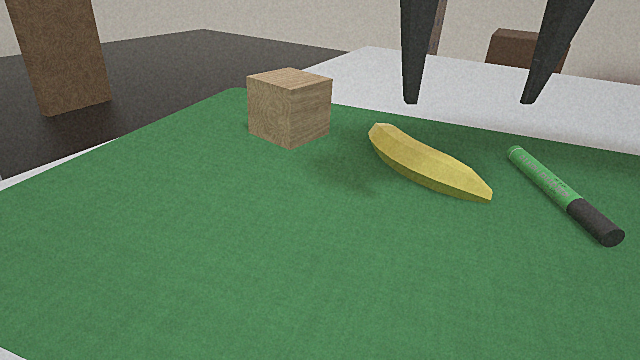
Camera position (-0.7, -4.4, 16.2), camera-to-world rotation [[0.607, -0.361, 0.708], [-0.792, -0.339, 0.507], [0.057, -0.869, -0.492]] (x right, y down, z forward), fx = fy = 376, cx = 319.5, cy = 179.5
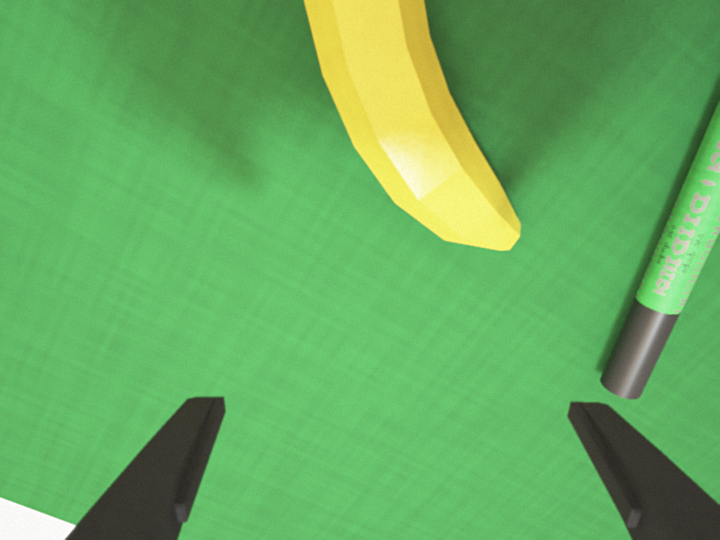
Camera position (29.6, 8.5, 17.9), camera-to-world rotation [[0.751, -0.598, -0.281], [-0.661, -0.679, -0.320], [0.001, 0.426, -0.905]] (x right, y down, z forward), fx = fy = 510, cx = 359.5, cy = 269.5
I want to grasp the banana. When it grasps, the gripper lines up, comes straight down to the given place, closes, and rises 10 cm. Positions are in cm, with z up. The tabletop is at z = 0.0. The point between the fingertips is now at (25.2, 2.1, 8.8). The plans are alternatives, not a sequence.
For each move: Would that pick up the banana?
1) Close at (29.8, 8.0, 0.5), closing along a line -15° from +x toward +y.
Yes.
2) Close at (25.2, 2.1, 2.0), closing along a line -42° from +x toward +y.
No.
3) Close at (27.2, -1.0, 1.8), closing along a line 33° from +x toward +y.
No.
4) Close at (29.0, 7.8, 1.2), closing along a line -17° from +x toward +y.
Yes.
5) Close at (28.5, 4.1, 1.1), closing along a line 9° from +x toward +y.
Yes.
